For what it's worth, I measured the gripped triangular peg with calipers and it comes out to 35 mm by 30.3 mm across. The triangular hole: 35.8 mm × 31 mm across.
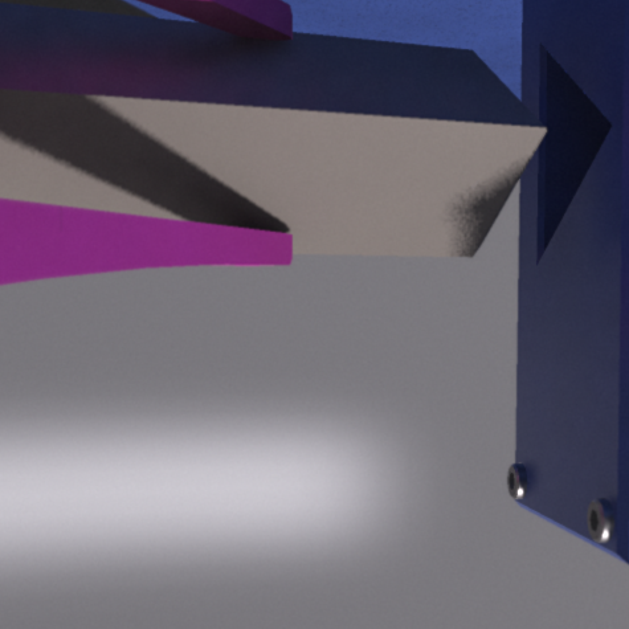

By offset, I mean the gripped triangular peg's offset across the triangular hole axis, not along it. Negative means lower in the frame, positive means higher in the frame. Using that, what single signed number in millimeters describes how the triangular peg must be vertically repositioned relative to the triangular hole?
+0.8 mm
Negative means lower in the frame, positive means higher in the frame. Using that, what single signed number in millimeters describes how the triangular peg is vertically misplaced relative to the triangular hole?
-0.8 mm
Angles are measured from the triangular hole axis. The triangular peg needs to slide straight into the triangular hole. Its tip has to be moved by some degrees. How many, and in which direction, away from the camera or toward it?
5.1 degrees, toward the camera.
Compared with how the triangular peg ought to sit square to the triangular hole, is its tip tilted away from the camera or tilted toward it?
Away from the camera
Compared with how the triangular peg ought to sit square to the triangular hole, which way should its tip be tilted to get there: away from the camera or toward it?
Toward it
